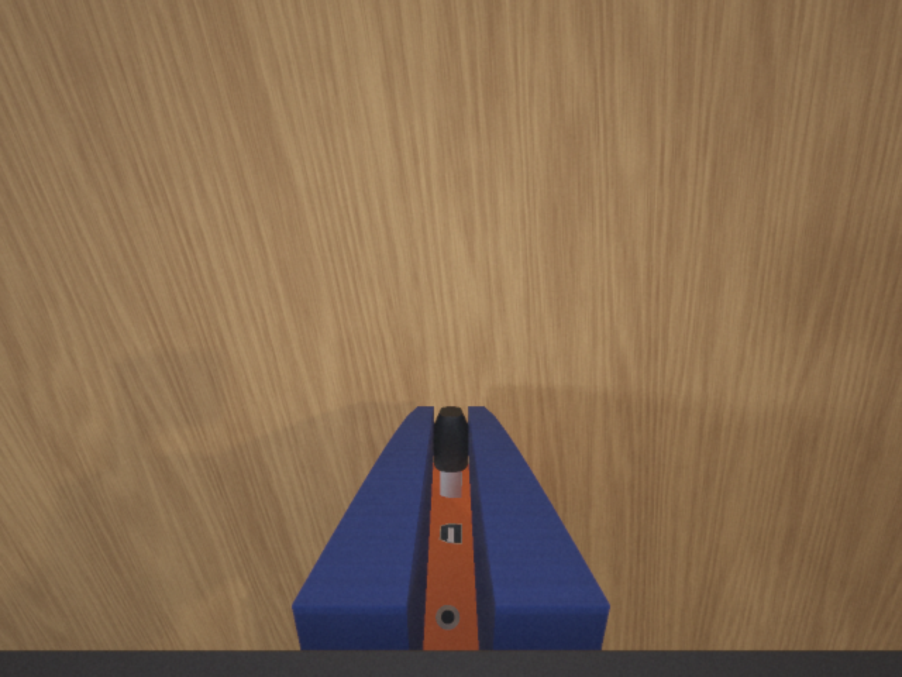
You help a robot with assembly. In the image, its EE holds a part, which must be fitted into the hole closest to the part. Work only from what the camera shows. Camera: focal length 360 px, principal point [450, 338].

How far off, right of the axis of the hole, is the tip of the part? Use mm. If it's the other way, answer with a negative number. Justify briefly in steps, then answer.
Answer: Tip at [450, 490], hole at [451, 533]
Gap along the axis ≈ 18.8 mm
Pushed straight in, it lands at [449, 531]
Its miss has a component of 1.5 px left
Scale that way ≈ 2.65 px/mm
Offset = 1.5 / 2.65 = 0.6 mm
=> -0.6
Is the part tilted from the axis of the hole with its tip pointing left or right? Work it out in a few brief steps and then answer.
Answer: Tip at [450, 490]
30 mm back along its center line: [450, 417]
If it were straight, that would be at [453, 416]
The difference has a component of 2.5 px left
At about 2.97 px/mm, that's 2.5 / 2.97 = 0.8 mm
Its tail end leans asin(0.8 / 30) = 2° that way, so its tip points right
=> right
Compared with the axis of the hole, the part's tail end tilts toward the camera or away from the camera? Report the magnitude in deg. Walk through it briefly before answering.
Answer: If it were straight, the part would be seen about 50° from end-on
It's seen about 48° from end-on
Its tail end leans 50 - 48 = 2° toward the camera, so its tip points away from the camera
=> toward, 2°
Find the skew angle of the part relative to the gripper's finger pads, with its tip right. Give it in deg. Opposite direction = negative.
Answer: 0
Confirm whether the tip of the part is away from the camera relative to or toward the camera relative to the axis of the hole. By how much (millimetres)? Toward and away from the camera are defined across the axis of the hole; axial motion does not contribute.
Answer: away, 0.8 mm
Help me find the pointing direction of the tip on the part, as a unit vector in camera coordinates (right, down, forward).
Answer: [0.00, 0.94, 0.33]
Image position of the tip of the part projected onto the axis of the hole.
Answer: [452, 491]
